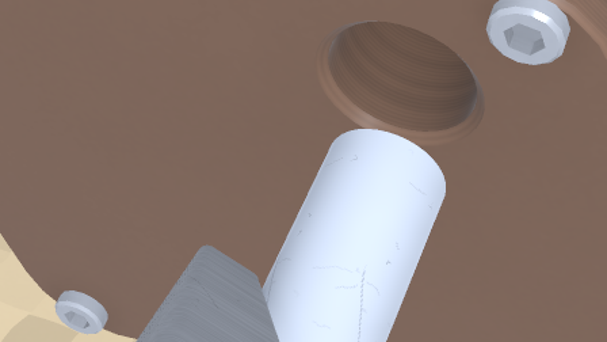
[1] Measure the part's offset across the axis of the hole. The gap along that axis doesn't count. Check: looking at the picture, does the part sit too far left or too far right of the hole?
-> Too far right
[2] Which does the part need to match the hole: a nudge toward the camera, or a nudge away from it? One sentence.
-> It needs a nudge toward the camera.
